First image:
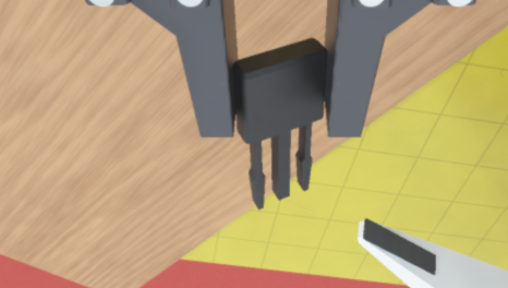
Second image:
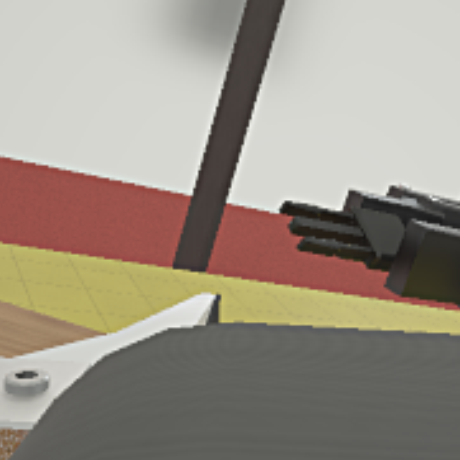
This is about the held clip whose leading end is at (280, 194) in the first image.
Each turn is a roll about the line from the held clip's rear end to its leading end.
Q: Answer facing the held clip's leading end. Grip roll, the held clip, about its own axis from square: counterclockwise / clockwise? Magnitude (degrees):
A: clockwise, 27.0 deg
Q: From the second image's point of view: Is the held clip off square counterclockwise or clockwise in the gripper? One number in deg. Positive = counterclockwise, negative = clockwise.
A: -27.0
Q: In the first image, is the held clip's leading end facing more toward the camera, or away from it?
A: away
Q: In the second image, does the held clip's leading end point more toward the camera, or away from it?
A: toward
